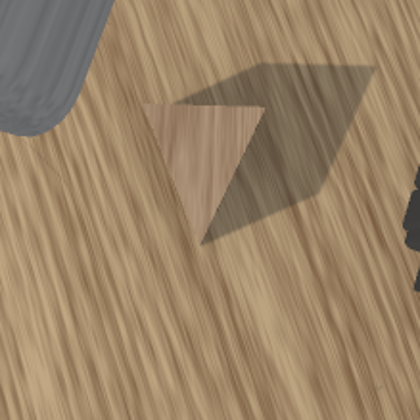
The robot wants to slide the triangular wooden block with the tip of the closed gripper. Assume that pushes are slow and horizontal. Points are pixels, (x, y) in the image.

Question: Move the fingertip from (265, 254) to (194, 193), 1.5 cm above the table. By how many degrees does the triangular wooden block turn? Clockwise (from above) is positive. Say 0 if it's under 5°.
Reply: 38
